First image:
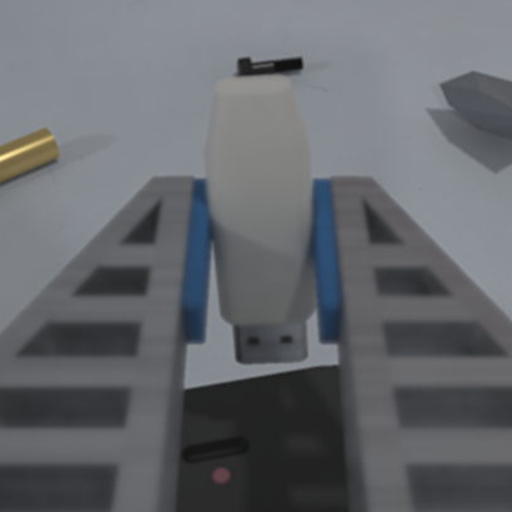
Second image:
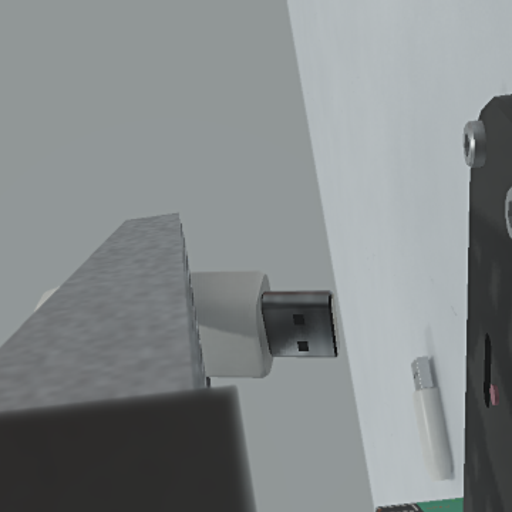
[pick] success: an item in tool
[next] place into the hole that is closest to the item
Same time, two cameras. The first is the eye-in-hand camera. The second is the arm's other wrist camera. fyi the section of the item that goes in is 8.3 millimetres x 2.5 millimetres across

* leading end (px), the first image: (271, 358)
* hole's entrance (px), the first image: (215, 449)
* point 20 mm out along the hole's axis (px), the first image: (205, 332)
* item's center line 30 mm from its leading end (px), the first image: (254, 105)
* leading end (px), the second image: (335, 324)
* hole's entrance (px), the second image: (487, 371)
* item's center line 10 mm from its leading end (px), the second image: (238, 324)
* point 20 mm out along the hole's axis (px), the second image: (289, 385)
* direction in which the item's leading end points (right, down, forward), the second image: [0.94, 0.01, -0.33]
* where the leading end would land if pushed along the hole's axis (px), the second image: (490, 311)
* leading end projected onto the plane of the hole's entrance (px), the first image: (273, 441)
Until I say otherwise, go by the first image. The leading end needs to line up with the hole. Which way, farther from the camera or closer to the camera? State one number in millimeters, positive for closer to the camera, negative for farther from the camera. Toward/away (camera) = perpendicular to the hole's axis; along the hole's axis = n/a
0.7
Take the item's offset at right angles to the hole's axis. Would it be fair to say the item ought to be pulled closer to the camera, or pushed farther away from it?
pulled
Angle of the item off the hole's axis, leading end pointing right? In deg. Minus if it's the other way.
2
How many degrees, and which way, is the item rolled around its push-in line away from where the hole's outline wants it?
12° clockwise.
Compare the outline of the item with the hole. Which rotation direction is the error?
Clockwise
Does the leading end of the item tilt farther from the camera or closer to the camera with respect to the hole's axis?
closer
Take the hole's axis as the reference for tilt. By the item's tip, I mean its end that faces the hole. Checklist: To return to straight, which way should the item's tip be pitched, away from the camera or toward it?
The tip should be pitched 10° away from the camera.
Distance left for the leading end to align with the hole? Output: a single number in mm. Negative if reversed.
7.2
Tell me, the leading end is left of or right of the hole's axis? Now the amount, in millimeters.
right, 7.2 mm
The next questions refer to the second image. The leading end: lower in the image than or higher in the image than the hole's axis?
higher
